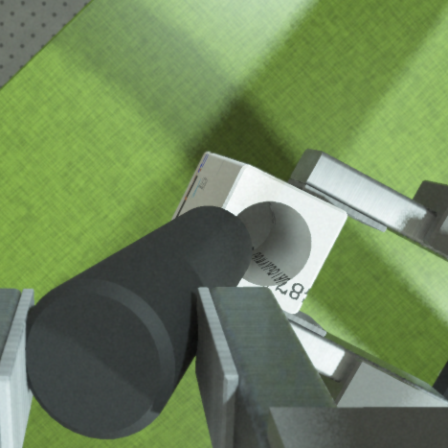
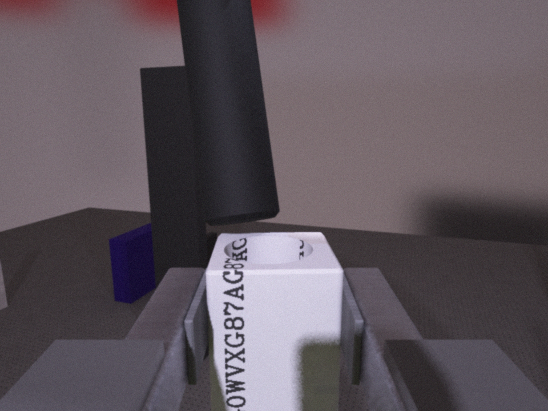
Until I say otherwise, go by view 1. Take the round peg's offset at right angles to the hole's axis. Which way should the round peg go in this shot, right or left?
It should go right.

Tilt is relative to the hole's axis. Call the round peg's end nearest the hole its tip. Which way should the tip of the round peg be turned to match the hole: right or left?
Left

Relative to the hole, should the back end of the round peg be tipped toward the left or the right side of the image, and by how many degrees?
Toward the right side, 18 degrees
